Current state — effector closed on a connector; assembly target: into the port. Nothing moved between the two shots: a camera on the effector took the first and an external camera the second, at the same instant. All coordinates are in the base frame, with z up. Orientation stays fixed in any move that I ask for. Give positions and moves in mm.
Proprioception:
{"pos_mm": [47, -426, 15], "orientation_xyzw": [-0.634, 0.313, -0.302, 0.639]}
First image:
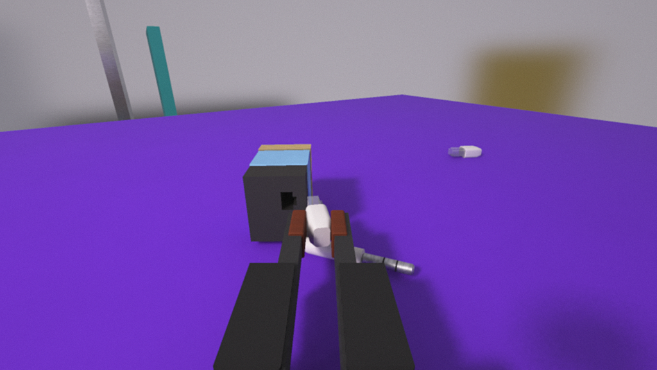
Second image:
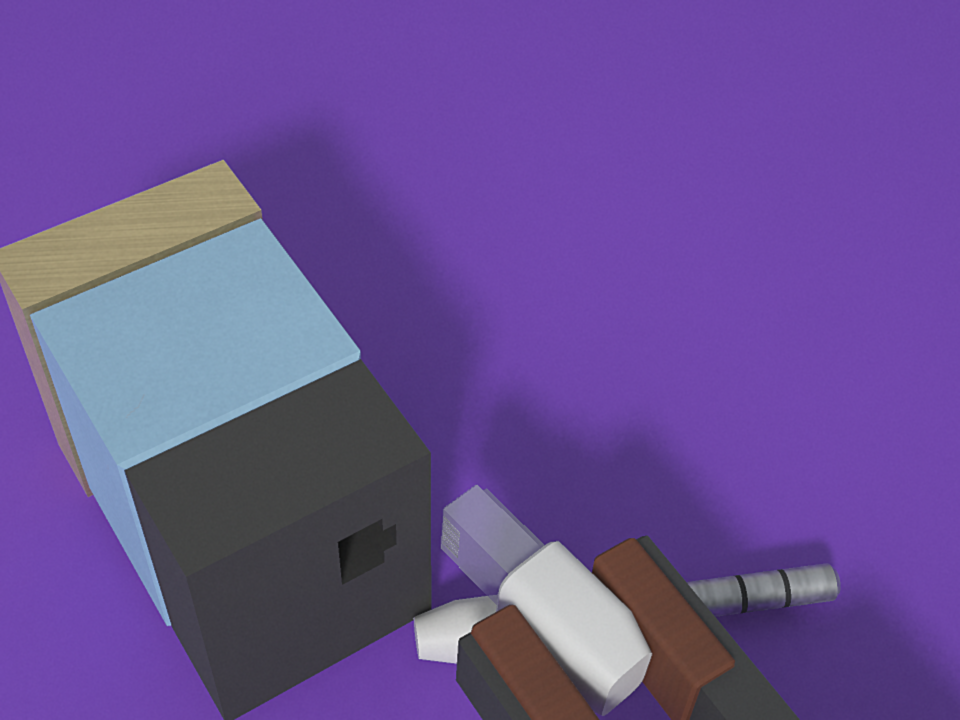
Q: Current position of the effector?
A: [47, -426, 15]
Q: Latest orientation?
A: [-0.634, 0.313, -0.302, 0.639]
